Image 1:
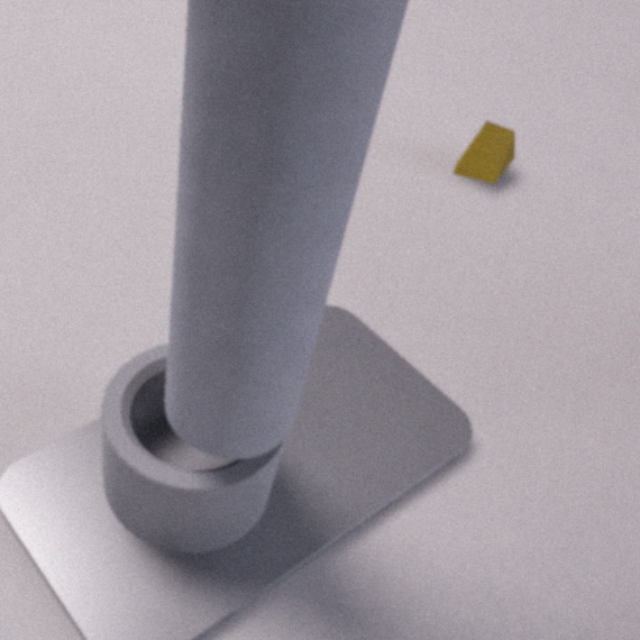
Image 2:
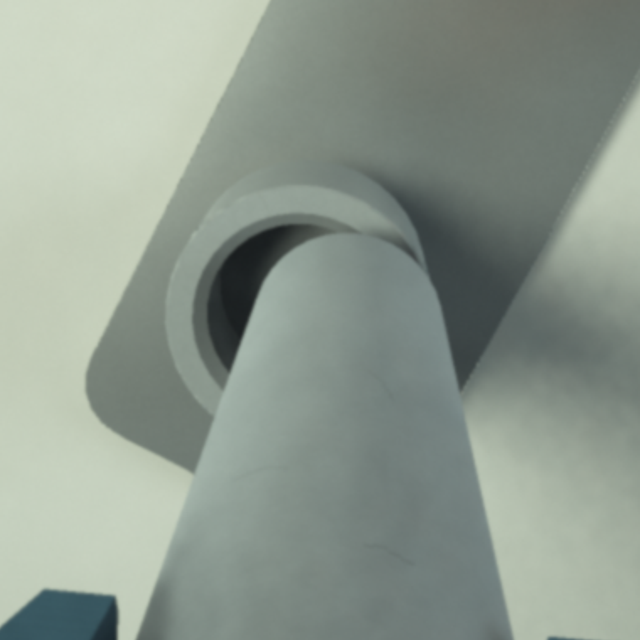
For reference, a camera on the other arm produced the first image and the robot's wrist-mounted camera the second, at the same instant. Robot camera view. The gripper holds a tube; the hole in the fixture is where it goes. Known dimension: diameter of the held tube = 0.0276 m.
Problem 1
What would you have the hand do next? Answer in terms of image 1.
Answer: Move the tube 7 mm left and 2 mm farther from the camera. Then slide it straight in.
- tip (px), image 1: (230, 404)
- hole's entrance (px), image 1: (195, 409)
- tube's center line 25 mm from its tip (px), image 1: (243, 323)
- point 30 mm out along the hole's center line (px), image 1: (207, 313)
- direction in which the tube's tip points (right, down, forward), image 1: [-0.05, 0.63, 0.77]
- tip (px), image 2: (347, 325)
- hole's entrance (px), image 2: (299, 319)
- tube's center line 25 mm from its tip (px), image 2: (343, 382)
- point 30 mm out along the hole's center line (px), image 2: (287, 384)
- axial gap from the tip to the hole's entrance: 6 mm
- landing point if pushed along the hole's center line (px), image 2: (347, 315)
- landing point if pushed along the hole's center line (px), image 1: (227, 420)
